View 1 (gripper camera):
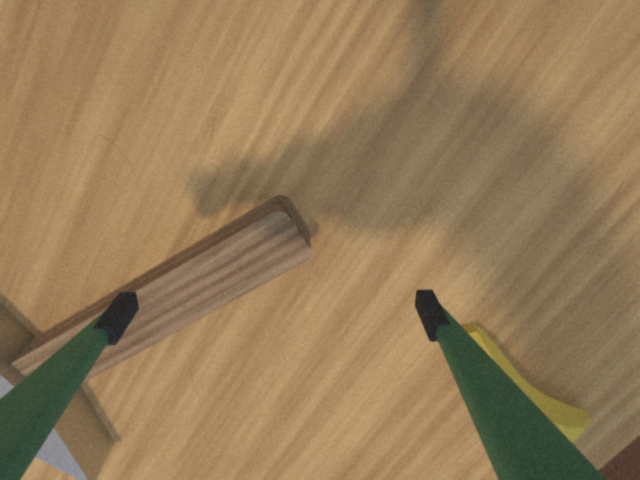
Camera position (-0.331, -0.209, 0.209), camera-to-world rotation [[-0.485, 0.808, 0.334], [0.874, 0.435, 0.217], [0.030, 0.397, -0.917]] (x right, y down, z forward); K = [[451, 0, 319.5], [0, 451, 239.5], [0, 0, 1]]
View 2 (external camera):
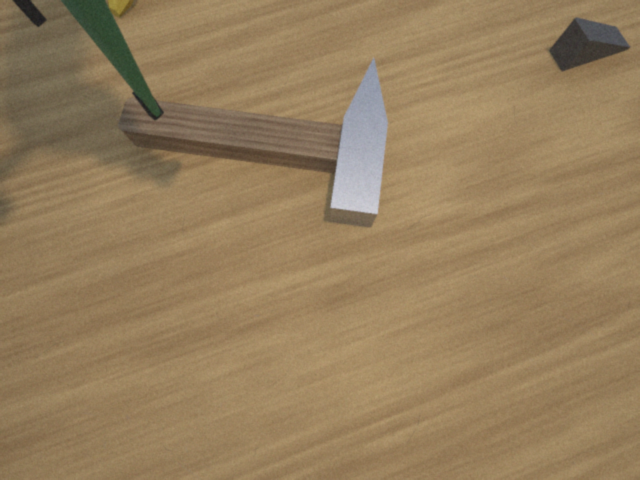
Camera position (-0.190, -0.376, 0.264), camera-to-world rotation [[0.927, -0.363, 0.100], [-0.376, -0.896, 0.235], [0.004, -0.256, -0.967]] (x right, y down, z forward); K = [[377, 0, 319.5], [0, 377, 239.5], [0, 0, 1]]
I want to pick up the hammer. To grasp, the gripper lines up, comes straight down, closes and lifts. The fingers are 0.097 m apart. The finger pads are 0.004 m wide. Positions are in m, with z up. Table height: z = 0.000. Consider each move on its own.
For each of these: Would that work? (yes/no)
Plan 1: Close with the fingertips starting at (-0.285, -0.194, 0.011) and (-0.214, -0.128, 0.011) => no
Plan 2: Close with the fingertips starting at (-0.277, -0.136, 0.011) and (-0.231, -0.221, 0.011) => no
